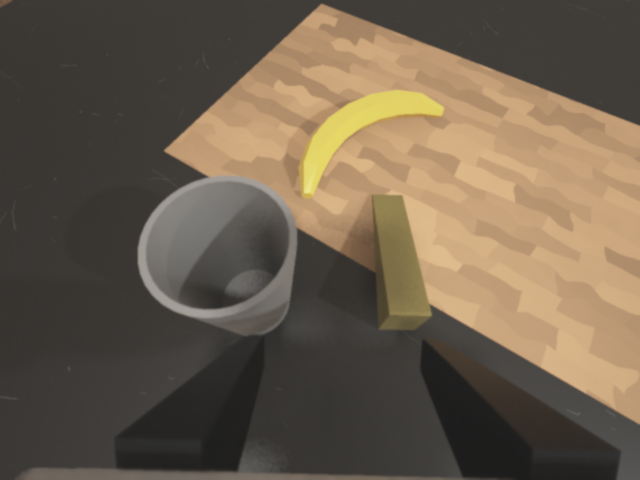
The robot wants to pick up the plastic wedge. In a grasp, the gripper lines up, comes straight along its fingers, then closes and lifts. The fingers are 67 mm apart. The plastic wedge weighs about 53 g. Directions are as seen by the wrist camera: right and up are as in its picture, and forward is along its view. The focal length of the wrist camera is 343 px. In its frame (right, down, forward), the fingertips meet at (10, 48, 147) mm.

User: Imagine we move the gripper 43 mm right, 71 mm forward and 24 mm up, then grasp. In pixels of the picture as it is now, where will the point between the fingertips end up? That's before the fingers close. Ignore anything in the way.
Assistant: (403, 277)

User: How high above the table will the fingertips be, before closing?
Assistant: 33 mm

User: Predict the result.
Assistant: It's held firmly, and lifts cleanly.

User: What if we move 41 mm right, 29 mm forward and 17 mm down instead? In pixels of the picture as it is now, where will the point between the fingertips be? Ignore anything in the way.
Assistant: (419, 365)

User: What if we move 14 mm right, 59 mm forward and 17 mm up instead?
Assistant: (359, 291)
